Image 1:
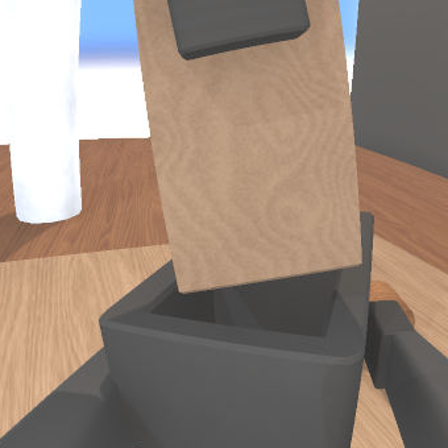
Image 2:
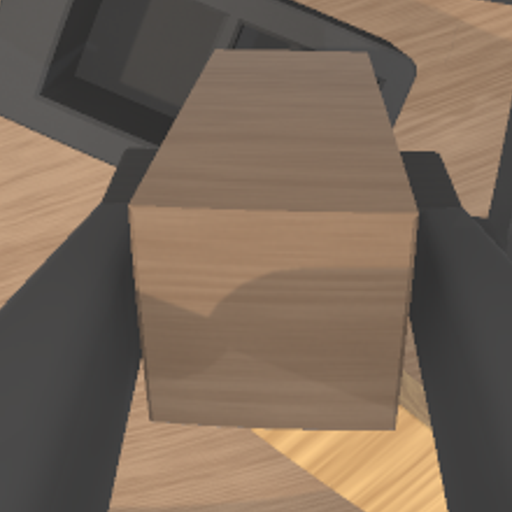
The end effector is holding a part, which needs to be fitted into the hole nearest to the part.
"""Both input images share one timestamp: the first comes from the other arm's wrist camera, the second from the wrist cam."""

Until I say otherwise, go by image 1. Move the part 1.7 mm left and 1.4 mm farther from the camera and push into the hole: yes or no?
No. Swing the part's tail end 6° right, pivoting on its tip. Turn it 22° clockwise, as seen from its tail end. Then make that move, and guide it straight in.

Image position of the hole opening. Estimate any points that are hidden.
(254, 284)

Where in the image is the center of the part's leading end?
(262, 252)

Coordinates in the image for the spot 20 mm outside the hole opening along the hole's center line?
(252, 188)

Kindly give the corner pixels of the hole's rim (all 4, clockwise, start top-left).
(146, 309), (210, 252), (339, 263), (320, 334)

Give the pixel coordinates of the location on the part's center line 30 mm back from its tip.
(242, 95)

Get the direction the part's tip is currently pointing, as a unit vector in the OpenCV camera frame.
[0.12, 0.94, 0.32]

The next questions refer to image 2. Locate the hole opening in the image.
(282, 121)

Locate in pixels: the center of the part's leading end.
(290, 122)

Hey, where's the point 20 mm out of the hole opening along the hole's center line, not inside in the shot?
(282, 144)

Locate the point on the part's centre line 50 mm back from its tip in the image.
(280, 236)

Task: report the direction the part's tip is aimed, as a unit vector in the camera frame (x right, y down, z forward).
[0.03, -0.25, 0.97]

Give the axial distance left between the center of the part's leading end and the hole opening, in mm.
7.5 mm

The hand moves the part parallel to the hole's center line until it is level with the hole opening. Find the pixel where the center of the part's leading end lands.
(289, 114)

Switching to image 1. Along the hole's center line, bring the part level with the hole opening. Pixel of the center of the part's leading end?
(262, 287)

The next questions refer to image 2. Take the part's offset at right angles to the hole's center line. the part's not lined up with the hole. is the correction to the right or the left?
to the left

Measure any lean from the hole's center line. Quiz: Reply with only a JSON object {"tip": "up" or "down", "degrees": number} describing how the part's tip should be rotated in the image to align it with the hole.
{"tip": "down", "degrees": 6}
